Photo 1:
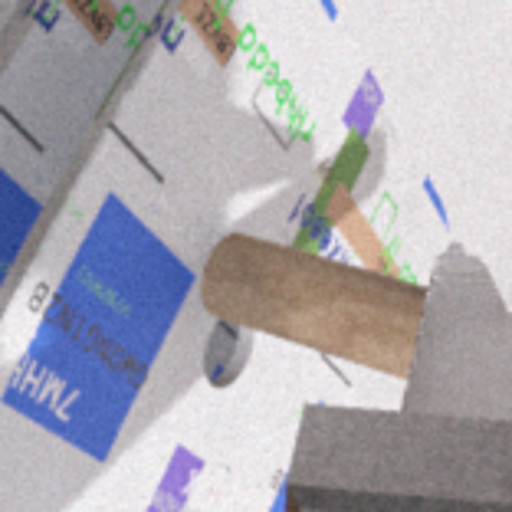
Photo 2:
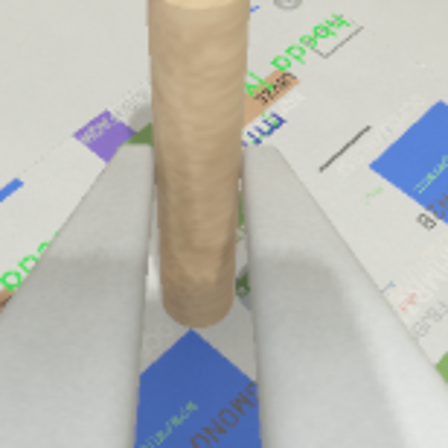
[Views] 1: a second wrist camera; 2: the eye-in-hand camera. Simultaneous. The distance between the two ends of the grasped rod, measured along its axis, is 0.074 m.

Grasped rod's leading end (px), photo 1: (228, 275)
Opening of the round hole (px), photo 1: (230, 348)
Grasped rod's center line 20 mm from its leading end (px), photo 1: (347, 312)
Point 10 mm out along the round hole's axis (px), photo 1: (284, 367)
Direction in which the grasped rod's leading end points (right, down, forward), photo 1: [-0.88, -0.29, 0.38]
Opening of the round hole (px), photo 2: (271, 286)
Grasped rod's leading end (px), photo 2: (197, 296)
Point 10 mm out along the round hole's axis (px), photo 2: (275, 255)
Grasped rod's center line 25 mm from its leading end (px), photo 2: (197, 212)
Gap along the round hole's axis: 1 mm
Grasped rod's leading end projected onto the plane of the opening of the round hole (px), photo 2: (197, 300)
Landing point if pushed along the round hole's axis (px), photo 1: (220, 272)
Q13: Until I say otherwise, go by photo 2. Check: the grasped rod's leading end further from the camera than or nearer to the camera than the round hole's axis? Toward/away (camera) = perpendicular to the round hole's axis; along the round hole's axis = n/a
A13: Nearer
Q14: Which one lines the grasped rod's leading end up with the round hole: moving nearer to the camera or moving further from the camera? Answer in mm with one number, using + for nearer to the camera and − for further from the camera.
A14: -4
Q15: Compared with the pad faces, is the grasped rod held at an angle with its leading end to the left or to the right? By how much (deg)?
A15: 0°
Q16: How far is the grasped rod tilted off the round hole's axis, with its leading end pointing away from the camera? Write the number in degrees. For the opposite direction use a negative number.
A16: 0
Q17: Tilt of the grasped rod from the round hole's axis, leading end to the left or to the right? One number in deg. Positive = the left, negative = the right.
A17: 0
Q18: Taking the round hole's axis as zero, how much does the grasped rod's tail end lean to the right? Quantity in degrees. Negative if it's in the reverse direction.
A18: 0
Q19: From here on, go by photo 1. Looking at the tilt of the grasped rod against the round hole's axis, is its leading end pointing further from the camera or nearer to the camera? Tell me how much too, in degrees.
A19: 0°
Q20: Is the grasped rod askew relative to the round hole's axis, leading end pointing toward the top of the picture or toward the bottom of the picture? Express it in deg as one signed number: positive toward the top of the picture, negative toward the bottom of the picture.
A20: 0
